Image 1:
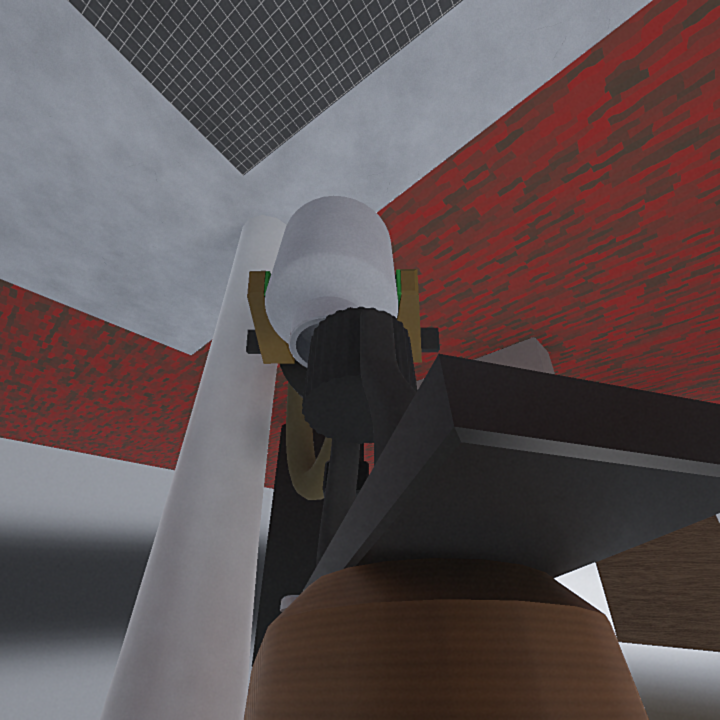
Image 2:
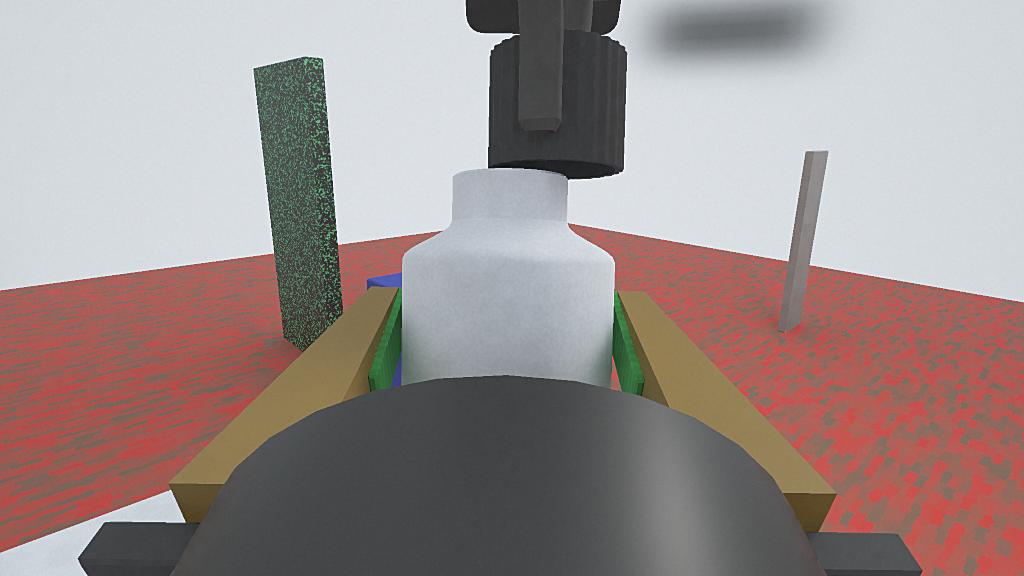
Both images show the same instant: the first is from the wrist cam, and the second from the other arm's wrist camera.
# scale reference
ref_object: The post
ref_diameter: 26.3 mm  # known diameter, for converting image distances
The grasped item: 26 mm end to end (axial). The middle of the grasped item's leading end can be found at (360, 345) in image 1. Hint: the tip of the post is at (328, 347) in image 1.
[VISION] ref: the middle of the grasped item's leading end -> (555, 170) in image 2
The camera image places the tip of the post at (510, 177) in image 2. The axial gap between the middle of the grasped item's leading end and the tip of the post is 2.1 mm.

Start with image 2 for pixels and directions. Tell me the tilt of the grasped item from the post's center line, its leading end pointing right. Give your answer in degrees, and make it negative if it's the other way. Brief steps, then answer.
Leading end at (555, 170)
10 mm back along its center line: (556, 127)
If it were straight, that would be at (556, 127)
The difference has a component of 0.0 px left
At about 4.31 px/mm, that's 0.0 / 4.31 = 0.0 mm
Its back end leans asin(0.0 / 10) = 0° that way
Answer: 0
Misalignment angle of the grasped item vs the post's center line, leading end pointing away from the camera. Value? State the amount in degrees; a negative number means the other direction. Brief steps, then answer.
Leading end at (555, 170)
10 mm back along its center line: (556, 127)
If it were straight, that would be at (556, 127)
The difference has a component of 0.0 px away from the camera
At about 1.04 px/mm, that's 0.0 / 1.04 = 0.0 mm
Its back end leans asin(0.0 / 10) = 0° that way
Answer: 0
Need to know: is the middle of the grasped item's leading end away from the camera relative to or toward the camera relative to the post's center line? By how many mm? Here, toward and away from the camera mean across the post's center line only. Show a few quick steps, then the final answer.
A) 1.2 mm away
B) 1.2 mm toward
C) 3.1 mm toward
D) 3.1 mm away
Image 2: leading end at (555, 170), post at (510, 177)
Image 1: leading end at (360, 345), post at (328, 347)
Let g be the gap along the axis, d the offset away from image 2's camera, and s the offset to the right in image 2
s ≈ 10.3 mm
In image 2 it looks 1.7 mm out along the axis: 0.99 g - 0.14 d + 0.01 s = 1.7
In image 1 it looks -1.5 mm out along the axis: 0.7 g - 0.71 d - 0.07 s = -1.5
Solving: g = 2.1 mm, d = 3.1 mm
Answer: D
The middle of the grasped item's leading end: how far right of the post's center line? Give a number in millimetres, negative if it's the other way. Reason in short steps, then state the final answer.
Leading end at (555, 170), post at (510, 177)
Gap along the axis ≈ 2.1 mm
Pushed straight on, it lands at (554, 179)
Its miss has a component of 44.5 px right
Scale that way ≈ 4.33 px/mm
Offset = 44.5 / 4.33 = 10.3 mm
Answer: 10.3
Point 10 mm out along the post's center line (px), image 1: (327, 370)
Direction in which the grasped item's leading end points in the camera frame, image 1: [0.00, -0.72, 0.69]
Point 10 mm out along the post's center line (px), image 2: (511, 132)
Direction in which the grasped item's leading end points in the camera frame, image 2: [-0.02, 1.00, 0.06]
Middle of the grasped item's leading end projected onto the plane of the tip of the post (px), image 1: (360, 341)
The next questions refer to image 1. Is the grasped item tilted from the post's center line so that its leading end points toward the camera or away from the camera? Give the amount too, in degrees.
0°
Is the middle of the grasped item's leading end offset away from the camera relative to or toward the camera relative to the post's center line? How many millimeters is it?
Toward, 3.6 mm
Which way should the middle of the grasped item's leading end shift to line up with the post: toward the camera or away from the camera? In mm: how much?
Away, 3.6 mm
